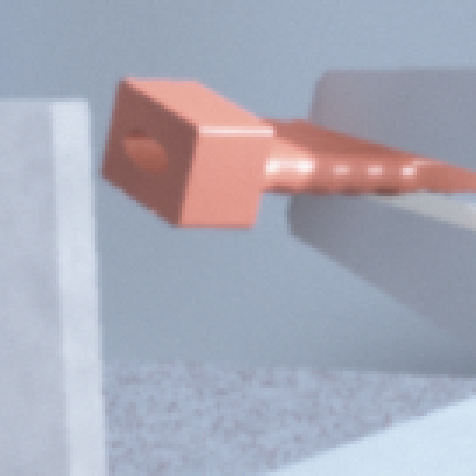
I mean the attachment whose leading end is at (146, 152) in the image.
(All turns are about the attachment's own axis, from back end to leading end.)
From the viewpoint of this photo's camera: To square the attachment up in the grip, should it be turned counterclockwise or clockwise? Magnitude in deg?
Counterclockwise, 6°
